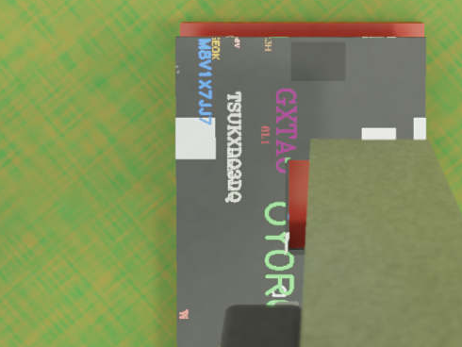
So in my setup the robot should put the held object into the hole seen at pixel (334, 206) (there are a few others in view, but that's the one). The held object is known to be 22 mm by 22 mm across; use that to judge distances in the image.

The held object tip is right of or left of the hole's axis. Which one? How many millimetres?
right, 8 mm
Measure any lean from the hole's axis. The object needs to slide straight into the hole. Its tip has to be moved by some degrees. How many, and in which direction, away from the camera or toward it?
3 degrees, away from the camera.
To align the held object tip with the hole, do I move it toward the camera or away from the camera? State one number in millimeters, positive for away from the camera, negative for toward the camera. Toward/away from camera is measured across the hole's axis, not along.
16
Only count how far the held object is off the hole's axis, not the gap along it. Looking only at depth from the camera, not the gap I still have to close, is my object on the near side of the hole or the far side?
It's on the near side.
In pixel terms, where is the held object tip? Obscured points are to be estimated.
(368, 194)
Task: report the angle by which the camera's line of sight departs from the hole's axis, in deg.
19 degrees
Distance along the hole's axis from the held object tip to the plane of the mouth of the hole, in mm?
44 mm
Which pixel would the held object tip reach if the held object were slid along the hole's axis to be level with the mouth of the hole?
(357, 137)
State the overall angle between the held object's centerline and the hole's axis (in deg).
3 degrees
